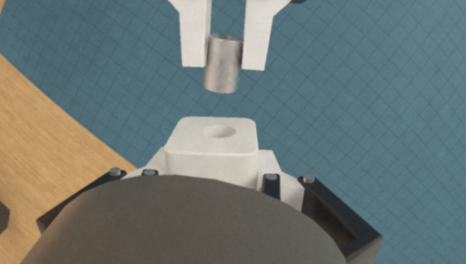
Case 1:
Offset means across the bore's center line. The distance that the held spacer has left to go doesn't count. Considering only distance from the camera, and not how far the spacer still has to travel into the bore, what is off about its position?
It is too far from the camera
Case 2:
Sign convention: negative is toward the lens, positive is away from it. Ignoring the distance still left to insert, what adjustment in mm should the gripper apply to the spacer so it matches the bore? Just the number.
-5.9
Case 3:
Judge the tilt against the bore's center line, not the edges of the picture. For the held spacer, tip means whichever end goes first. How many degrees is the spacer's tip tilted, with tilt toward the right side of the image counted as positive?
-6°
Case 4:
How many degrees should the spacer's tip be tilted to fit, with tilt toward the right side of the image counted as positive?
6°
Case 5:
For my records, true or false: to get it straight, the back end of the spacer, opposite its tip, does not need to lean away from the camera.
False
